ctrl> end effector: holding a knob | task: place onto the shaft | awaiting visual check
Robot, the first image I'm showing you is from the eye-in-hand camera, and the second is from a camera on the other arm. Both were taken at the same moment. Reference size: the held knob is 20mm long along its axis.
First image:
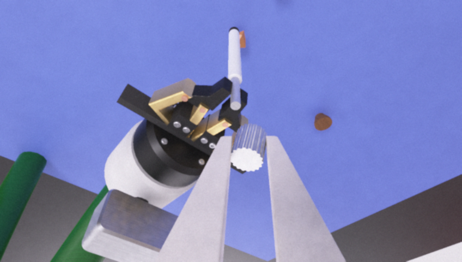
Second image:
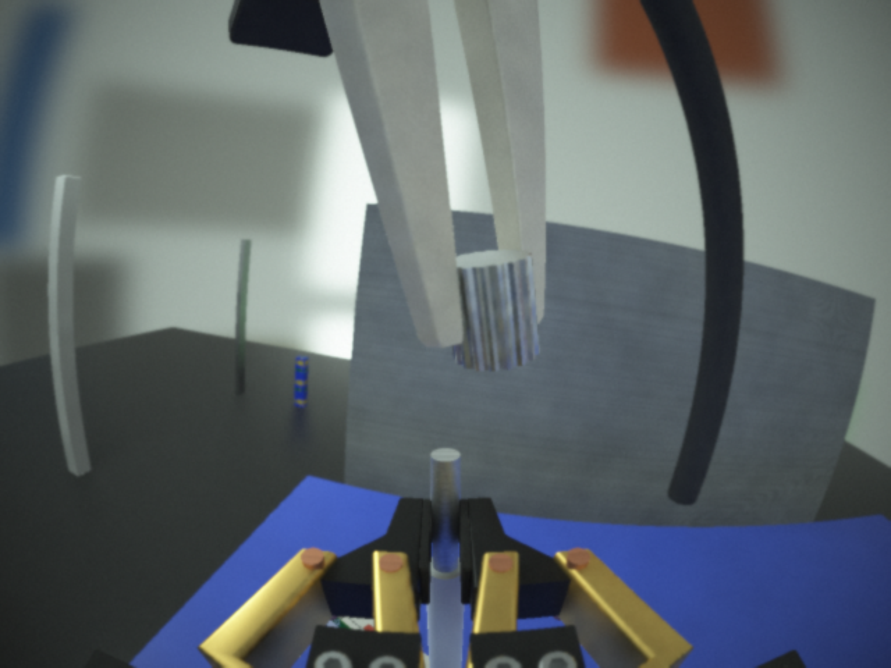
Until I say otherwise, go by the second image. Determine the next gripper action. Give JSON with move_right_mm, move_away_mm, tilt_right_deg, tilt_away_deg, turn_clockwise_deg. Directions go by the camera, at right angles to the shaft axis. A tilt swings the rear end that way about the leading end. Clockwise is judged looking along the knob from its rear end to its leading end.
{"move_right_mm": -10.6, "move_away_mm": -2.6, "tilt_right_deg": 7, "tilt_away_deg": 10, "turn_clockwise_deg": 0}
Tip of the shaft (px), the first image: (235, 105)
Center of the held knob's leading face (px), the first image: (252, 135)
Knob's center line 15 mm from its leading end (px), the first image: (247, 153)
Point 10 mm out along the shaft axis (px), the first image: (235, 115)
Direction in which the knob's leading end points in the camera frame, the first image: [0.21, -0.65, 0.73]
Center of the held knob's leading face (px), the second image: (496, 352)
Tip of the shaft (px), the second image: (445, 454)
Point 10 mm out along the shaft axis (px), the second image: (445, 412)
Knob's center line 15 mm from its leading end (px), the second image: (489, 283)
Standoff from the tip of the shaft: 23 mm
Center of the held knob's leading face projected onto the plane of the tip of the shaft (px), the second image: (493, 450)
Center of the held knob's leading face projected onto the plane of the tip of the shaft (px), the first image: (250, 112)
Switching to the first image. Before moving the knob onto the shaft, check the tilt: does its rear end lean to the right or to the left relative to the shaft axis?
Left
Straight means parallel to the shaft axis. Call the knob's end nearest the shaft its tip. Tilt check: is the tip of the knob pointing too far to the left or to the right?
right
